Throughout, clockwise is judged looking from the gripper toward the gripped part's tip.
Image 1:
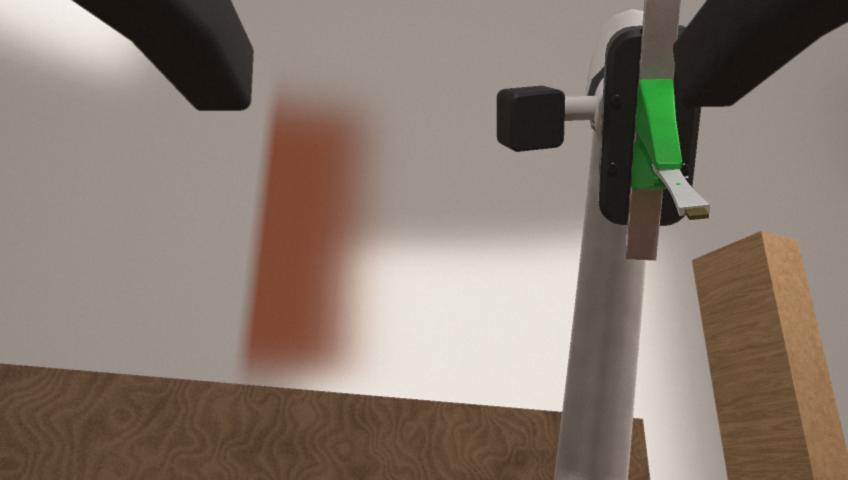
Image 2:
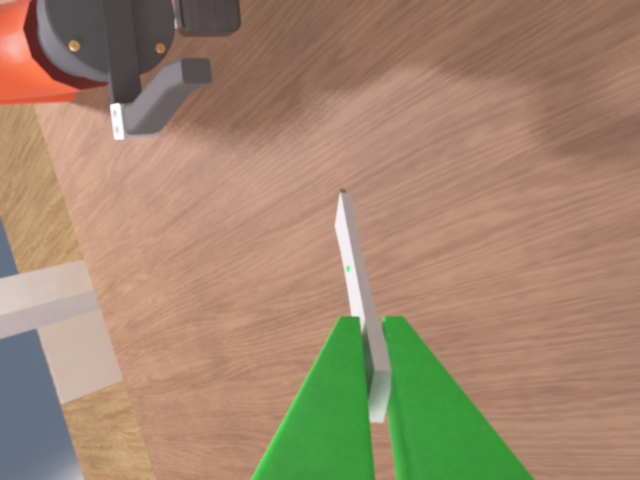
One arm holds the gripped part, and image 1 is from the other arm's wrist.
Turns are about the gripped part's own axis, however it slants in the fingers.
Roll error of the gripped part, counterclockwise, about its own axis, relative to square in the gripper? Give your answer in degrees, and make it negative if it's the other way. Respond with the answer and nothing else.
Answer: -7.7
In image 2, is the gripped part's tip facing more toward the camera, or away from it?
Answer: Away
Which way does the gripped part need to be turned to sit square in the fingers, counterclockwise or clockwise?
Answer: Counterclockwise
